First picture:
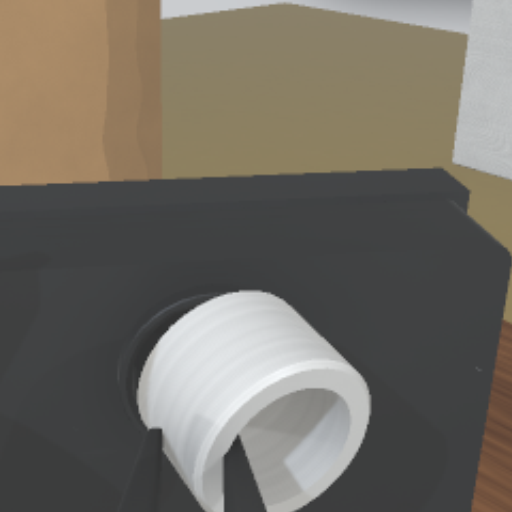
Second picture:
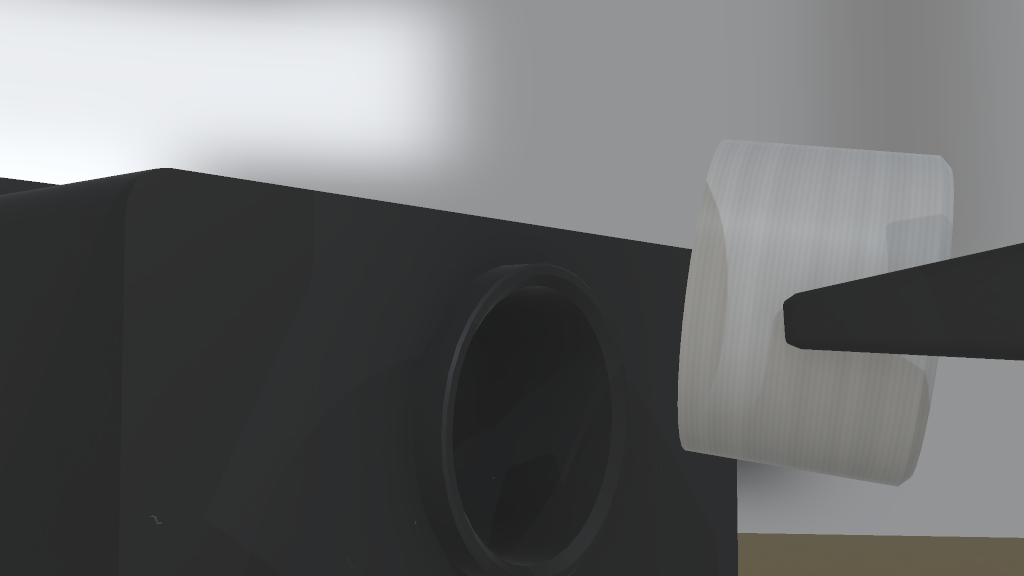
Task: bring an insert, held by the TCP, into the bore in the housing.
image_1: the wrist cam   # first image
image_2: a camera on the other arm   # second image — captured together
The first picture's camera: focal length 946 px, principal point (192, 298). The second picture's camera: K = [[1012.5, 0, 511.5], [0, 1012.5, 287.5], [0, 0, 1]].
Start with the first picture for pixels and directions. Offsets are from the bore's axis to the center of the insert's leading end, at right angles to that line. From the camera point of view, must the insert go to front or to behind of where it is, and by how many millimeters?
To behind, 17.2 mm
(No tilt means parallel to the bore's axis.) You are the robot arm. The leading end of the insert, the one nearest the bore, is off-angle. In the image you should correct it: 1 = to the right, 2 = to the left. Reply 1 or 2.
1
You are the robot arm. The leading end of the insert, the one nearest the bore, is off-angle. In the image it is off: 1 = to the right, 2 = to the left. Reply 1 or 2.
2
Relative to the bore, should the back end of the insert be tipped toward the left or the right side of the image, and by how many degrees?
Toward the left side, 16 degrees
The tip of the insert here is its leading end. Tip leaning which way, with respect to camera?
Toward the camera.
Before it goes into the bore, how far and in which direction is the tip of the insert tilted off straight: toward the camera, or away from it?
13° toward the camera
